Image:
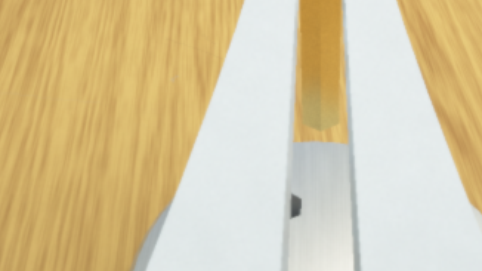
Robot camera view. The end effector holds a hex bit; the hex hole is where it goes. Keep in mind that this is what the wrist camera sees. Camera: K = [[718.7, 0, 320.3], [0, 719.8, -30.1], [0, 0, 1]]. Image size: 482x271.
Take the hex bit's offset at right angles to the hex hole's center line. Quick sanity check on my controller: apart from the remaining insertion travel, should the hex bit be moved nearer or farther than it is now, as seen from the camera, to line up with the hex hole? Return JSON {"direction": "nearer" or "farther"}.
{"direction": "farther"}

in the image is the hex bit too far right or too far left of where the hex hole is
too far right

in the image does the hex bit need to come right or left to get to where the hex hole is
left

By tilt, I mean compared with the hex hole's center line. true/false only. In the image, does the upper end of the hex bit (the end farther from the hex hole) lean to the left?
true

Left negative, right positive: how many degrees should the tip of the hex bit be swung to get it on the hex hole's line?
-8.9°
